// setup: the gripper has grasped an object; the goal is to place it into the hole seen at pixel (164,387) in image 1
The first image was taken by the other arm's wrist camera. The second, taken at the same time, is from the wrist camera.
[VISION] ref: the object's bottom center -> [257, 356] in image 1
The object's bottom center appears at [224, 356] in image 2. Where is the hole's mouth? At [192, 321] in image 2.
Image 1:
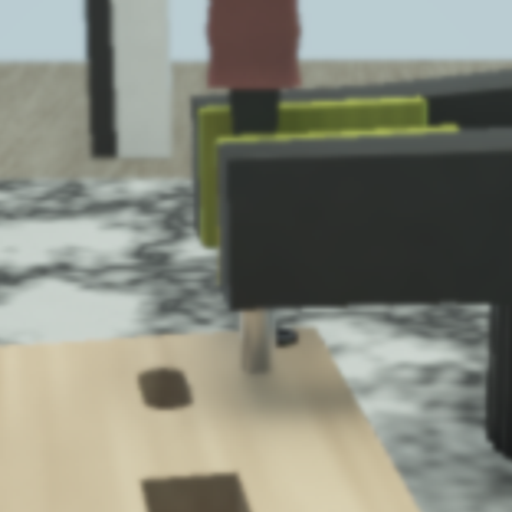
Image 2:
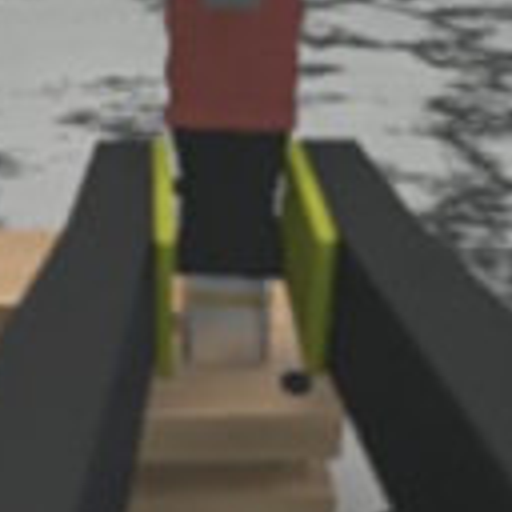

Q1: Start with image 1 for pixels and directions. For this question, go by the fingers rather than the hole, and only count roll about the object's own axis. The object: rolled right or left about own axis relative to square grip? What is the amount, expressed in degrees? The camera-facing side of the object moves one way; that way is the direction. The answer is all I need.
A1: left, 7.9°
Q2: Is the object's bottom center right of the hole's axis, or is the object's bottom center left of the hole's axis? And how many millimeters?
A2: right, 11 mm
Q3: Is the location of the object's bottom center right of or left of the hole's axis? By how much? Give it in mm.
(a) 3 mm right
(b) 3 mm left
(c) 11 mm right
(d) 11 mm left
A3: c
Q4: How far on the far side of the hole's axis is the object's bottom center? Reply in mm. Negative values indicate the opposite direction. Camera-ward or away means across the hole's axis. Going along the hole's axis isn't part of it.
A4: 5
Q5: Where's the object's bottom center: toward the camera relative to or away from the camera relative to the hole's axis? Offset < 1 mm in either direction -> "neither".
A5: away
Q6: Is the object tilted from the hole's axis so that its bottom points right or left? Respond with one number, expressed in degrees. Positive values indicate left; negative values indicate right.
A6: 0.0
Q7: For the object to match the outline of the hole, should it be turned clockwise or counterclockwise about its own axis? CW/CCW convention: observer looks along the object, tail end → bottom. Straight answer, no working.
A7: counterclockwise
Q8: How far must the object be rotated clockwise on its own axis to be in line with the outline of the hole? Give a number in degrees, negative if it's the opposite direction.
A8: -7.9
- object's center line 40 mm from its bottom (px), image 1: [252, 25]
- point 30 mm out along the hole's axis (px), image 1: [156, 138]
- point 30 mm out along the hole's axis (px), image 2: [195, 126]
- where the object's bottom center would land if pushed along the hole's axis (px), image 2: [223, 367]
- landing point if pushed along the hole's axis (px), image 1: [257, 369]
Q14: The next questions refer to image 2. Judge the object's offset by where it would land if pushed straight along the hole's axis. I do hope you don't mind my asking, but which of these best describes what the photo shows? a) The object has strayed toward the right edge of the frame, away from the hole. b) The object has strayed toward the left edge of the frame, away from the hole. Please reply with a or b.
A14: a
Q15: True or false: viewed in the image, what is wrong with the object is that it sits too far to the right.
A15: True
